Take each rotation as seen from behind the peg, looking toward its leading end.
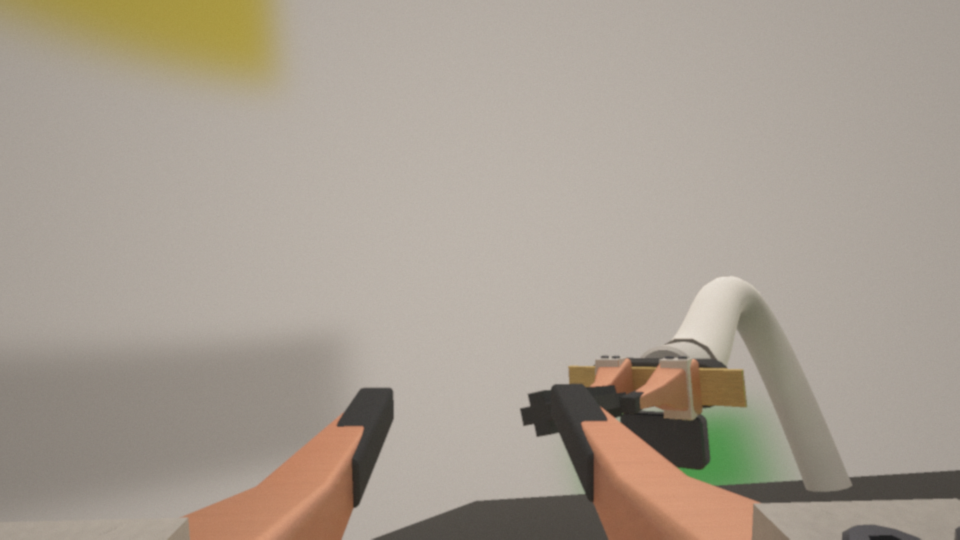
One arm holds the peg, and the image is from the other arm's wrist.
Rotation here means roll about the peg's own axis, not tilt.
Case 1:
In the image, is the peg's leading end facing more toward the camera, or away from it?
toward

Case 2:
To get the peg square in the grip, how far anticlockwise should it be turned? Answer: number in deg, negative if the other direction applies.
14

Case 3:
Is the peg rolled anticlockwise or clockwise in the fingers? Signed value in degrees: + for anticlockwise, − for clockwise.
-14
